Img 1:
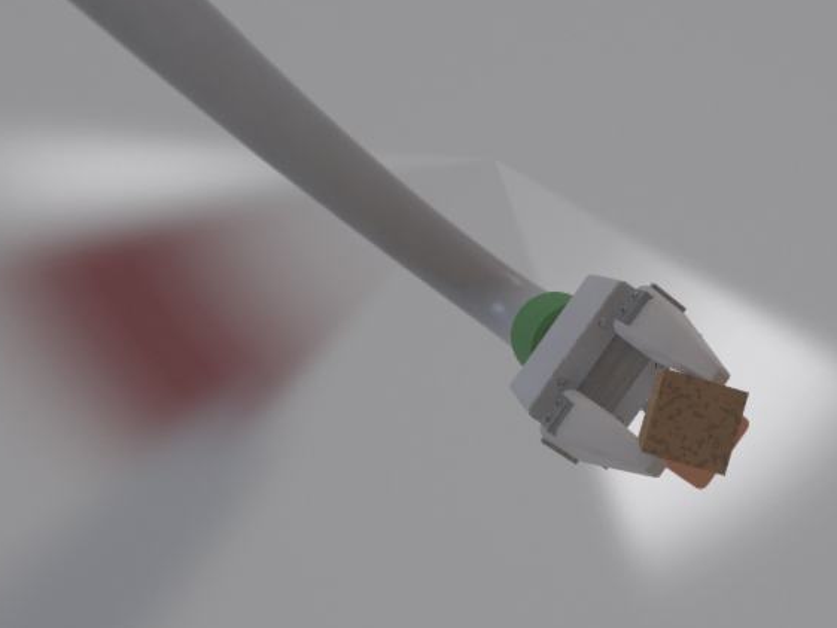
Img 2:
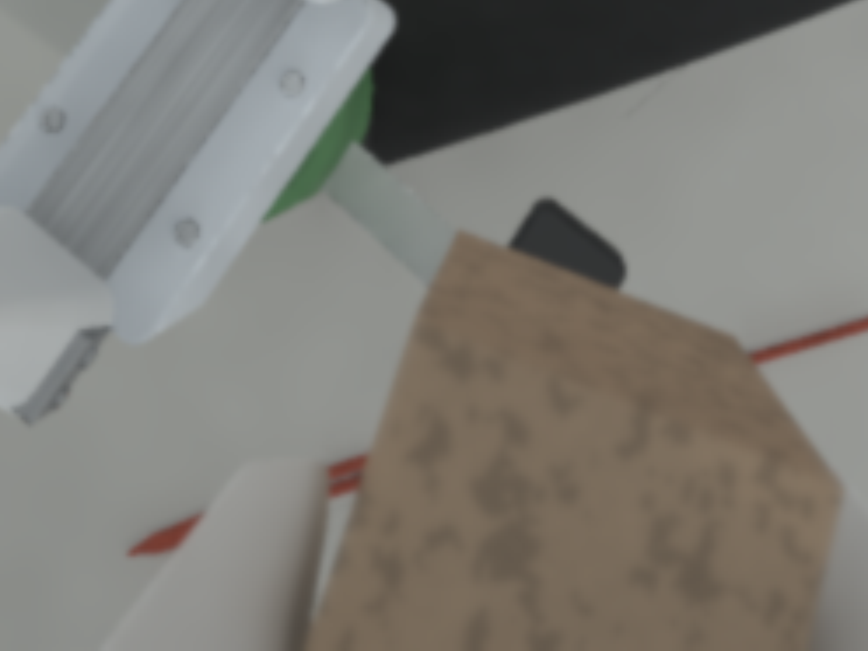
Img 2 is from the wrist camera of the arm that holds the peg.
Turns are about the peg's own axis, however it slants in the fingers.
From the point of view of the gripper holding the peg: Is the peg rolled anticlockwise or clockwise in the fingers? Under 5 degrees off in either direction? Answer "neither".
Clockwise
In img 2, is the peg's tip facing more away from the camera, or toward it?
Away
